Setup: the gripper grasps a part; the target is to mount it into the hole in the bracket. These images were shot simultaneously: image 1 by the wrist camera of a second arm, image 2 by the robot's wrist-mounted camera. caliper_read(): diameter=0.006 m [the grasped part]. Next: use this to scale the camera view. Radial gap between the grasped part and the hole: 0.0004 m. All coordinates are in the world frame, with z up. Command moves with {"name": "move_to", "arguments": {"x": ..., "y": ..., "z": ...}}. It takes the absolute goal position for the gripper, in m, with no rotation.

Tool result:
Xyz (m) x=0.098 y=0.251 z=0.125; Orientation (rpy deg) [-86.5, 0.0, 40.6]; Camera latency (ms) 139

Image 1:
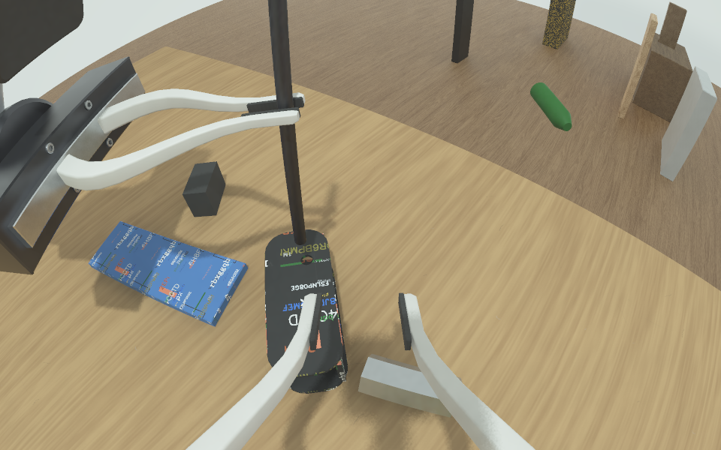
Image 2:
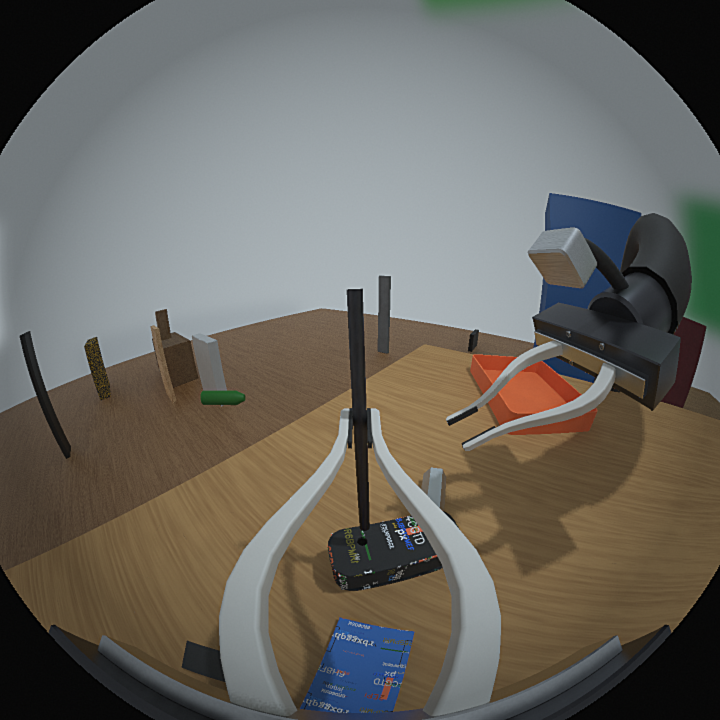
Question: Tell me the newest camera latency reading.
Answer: 139 ms
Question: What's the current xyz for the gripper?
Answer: x=0.098 y=0.251 z=0.125
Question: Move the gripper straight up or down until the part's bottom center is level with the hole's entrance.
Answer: {"name": "move_to", "arguments": {"x": 0.098, "y": 0.251, "z": 0.106}}
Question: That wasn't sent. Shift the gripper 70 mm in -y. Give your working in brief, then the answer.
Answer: Now at x=0.098 y=0.251 z=0.125
Move by x=0.000 y=-0.070 z=0.000
x: 0.098 + 0.000 = 0.098
y: 0.251 - 0.070 = 0.181
z: 0.125 + 0.000 = 0.125
Answer: {"name": "move_to", "arguments": {"x": 0.098, "y": 0.181, "z": 0.125}}
